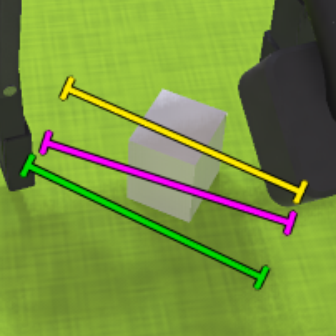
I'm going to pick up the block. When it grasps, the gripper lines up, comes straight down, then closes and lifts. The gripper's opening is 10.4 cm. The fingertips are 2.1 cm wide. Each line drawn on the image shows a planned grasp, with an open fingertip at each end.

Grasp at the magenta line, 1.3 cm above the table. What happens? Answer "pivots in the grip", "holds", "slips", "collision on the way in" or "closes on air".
holds
